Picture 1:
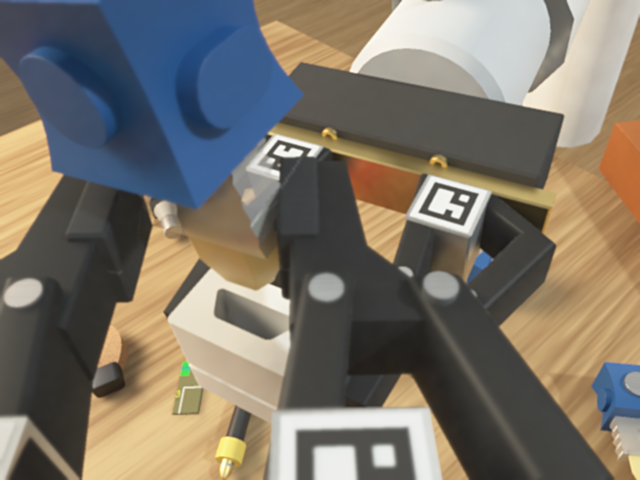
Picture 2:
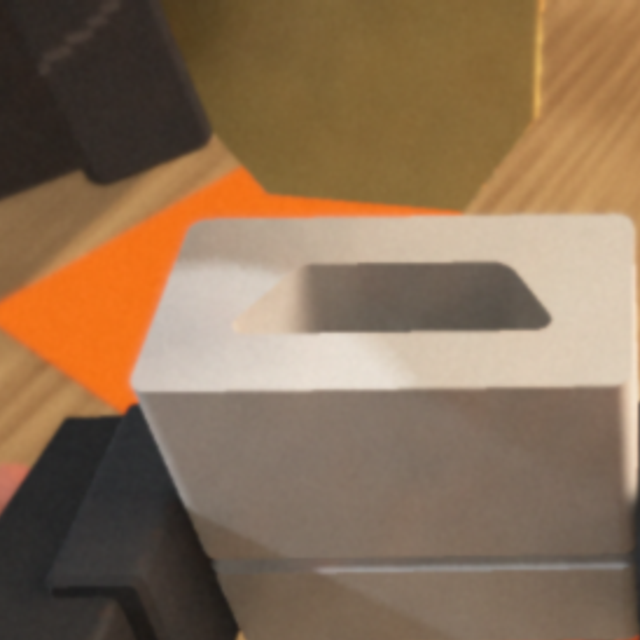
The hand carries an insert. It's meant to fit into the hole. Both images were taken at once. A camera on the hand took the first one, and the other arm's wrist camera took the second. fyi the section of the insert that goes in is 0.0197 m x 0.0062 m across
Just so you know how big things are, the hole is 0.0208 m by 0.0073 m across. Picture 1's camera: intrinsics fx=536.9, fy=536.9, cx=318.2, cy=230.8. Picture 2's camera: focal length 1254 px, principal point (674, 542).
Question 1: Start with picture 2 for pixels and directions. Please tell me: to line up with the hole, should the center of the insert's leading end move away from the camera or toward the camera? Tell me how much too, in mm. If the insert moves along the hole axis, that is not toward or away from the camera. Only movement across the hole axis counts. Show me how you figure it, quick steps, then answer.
Picture 2: tip at (370, 187), hole at (397, 296)
Picture 1: tip at (245, 279), hole at (249, 315)
Let g be the gap along the axis, d the offset away from picture 2's camera, and s the offset to the right in picture 2
s ≈ -0.2 mm
In picture 2 it looks 6.5 mm out along the axis: 0.79 g + 0.61 d = 6.5
In picture 1 it looks 7.1 mm out along the axis: 0.61 g - 0.66 d + 0.42 s = 7.1
Solving: g = 9.7 mm, d = -1.9 mm
Answer: Away, 1.9 mm

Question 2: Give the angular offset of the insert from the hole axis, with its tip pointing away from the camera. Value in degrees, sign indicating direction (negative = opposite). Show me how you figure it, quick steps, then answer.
If it were straight, the insert would be seen about 57° from end-on
It's seen about 58° from end-on
Its back end leans 58 - 57 = 1° away from the camera, so its tip points toward the camera
Answer: -1

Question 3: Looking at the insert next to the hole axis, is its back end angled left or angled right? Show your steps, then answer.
Tip at (370, 187)
10 mm back along its center line: (358, 22)
If it were straight, that would be at (335, 25)
The difference has a component of 23.3 px right
At about 18.97 px/mm, that's 23.3 / 18.97 = 1.2 mm
Its back end leans asin(1.2 / 10) = 7° that way, so its tip points left
Answer: Right
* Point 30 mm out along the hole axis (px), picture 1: (219, 211)
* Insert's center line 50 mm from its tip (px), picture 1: (137, 42)
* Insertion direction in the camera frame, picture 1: [0.08, 0.71, 0.70]
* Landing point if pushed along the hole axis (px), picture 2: (398, 315)
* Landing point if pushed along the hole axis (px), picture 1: (253, 308)

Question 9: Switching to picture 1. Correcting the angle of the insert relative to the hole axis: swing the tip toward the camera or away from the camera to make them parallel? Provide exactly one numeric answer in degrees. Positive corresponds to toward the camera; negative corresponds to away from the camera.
-3

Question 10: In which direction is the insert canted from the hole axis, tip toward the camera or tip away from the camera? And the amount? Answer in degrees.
Toward, 3 degrees
